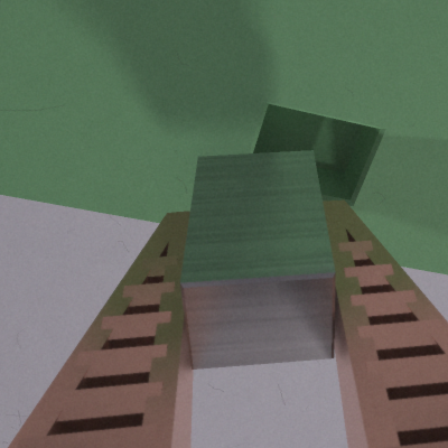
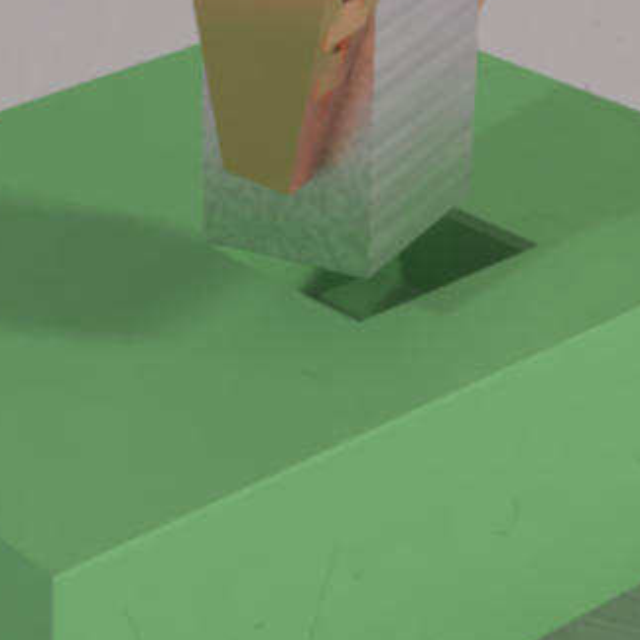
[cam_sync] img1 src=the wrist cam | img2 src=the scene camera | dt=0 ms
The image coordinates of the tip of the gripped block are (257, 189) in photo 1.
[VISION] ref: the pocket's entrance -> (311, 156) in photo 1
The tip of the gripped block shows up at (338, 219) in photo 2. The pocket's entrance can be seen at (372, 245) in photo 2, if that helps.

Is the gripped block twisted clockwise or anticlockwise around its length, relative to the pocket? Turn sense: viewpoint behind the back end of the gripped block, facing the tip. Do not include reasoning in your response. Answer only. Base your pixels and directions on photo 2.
anticlockwise
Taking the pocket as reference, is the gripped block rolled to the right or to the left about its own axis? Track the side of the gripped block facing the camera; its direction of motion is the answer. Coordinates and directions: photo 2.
right
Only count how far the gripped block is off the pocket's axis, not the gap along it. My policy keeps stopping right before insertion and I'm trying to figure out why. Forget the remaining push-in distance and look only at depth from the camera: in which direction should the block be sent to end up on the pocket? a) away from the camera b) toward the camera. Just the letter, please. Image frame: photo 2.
a
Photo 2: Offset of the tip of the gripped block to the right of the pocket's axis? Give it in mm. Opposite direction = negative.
-3
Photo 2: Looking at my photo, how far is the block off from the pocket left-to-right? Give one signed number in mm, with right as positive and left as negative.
-3 mm
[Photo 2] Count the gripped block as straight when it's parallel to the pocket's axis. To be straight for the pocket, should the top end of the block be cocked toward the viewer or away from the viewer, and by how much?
Toward the viewer, 2°
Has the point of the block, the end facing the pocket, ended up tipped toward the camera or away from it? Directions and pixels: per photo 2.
Toward the camera
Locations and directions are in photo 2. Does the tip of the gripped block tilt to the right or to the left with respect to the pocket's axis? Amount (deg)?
right, 2°
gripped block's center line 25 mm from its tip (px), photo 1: (260, 296)
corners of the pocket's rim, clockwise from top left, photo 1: (268, 106), (380, 131), (350, 202), (244, 181)
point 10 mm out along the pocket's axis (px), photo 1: (316, 190)
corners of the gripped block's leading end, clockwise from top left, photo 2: (210, 242), (313, 166), (463, 197), (366, 279)
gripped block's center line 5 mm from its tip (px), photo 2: (339, 166)
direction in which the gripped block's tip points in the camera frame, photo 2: [0.08, 0.91, 0.40]
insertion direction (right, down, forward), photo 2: [0.05, 0.90, 0.44]
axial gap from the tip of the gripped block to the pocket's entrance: 7 mm
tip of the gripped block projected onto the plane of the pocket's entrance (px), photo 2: (333, 293)
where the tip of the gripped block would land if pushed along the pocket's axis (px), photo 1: (257, 164)
